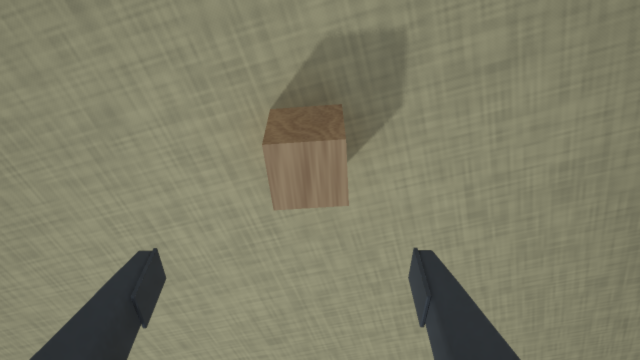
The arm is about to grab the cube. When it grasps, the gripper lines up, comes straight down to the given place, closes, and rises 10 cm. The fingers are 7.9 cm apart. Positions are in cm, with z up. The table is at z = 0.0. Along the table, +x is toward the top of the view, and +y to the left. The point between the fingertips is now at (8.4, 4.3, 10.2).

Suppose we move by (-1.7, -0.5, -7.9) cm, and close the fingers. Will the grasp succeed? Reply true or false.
true

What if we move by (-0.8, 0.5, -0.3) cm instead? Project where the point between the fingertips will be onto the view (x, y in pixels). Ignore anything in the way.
(274, 272)

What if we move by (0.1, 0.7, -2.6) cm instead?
(272, 208)

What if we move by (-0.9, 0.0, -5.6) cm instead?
(295, 184)

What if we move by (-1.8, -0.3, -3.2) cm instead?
(301, 236)

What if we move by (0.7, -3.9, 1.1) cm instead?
(419, 273)

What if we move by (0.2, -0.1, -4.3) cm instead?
(295, 181)

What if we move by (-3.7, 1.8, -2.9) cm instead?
(253, 273)
